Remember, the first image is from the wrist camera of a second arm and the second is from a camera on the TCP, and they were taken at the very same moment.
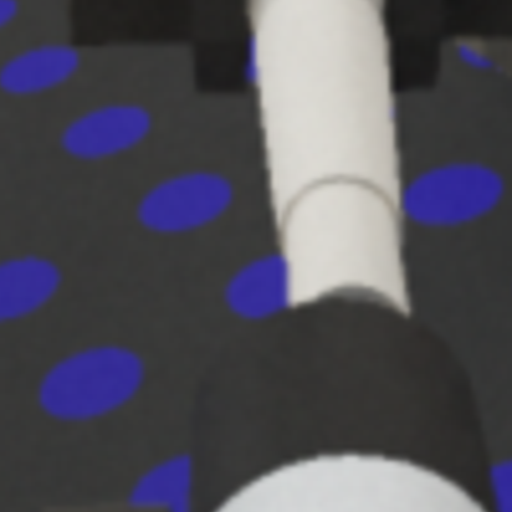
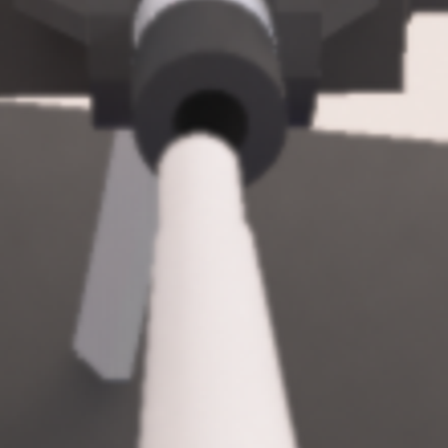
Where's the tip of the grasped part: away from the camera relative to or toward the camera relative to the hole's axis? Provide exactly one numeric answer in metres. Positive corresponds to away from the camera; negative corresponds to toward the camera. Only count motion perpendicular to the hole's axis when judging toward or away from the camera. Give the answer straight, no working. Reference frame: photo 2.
-0.0002
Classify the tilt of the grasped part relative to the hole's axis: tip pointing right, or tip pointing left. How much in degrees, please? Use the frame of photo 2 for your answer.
0°
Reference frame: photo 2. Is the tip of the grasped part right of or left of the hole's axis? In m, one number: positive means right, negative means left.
-0.0013
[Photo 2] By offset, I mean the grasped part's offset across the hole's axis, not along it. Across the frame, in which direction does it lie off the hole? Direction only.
left
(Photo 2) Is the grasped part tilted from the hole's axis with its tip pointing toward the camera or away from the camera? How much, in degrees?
0°
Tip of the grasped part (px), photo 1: x=351, y=336
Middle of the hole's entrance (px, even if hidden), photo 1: x=334, y=427
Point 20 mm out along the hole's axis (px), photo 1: x=321, y=261
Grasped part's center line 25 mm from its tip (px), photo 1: x=333, y=167
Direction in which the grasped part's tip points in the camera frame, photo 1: [0.01, 0.38, -0.92]
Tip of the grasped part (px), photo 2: x=198, y=170
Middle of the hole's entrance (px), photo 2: x=210, y=125
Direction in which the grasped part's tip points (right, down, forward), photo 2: [-0.03, -0.52, 0.85]
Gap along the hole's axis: 0.0099 m
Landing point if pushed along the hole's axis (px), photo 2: x=195, y=124
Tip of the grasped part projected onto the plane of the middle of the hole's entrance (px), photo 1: x=361, y=425
